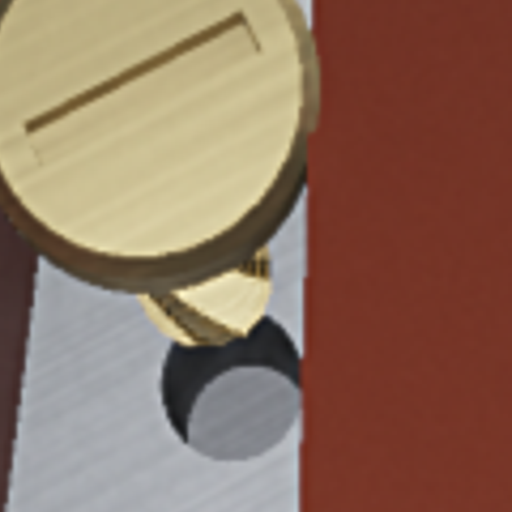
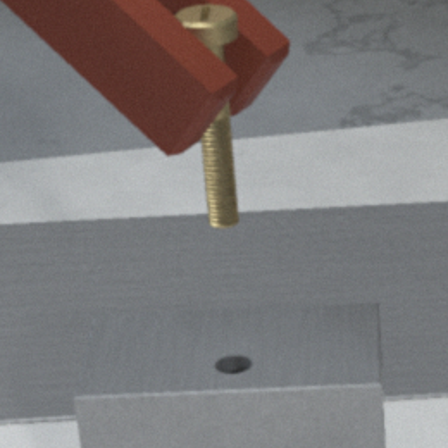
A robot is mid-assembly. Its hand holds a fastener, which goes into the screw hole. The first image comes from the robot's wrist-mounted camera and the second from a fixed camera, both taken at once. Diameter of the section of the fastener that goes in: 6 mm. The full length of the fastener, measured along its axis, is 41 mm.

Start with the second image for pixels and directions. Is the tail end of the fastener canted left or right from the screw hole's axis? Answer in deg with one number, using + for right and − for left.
0

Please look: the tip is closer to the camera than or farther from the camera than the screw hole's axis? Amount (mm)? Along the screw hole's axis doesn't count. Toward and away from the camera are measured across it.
Closer, 0.5 mm

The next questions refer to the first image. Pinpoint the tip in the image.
(204, 275)

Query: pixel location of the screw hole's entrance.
(232, 382)

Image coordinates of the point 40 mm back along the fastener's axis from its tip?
(145, 95)

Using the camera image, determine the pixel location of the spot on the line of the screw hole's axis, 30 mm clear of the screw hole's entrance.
(204, 302)

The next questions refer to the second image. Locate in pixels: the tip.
(224, 222)

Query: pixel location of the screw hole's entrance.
(233, 364)

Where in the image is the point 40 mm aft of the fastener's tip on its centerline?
(205, 21)

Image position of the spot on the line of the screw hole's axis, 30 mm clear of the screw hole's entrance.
(220, 229)

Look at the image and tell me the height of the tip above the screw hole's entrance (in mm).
31.7 mm

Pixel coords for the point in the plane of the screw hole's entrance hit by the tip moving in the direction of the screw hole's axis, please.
(237, 365)

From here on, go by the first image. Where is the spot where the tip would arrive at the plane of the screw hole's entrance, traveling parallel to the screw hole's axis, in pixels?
(234, 364)
